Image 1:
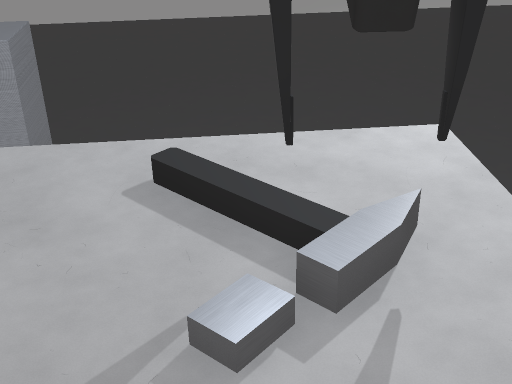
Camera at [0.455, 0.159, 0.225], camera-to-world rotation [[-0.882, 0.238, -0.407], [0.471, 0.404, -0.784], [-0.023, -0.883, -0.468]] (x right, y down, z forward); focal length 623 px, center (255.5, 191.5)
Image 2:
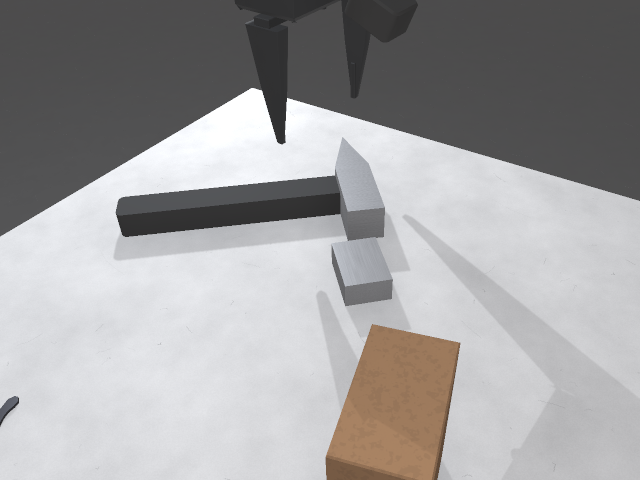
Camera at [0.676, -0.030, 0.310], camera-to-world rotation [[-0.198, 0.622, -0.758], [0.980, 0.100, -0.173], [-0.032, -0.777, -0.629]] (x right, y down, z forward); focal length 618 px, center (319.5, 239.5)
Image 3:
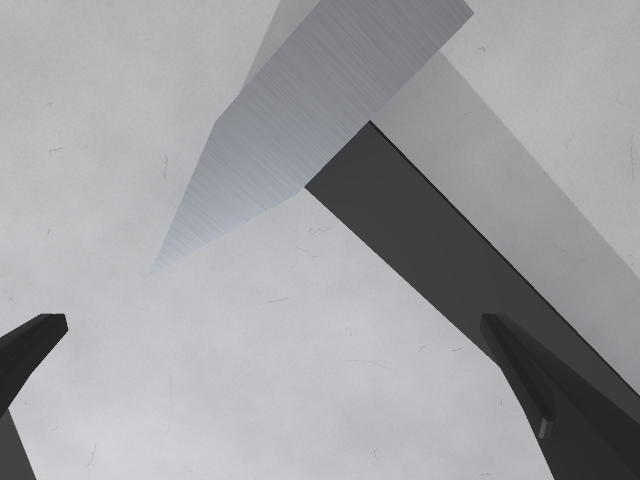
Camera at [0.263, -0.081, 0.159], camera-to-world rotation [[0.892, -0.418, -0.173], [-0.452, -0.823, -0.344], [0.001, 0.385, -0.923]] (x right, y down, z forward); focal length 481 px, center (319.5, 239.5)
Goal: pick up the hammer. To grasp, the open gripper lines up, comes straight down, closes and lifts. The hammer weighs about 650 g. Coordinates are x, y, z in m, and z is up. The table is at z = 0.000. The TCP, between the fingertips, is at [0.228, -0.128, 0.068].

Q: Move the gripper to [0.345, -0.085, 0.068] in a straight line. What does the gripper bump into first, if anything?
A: Nothing
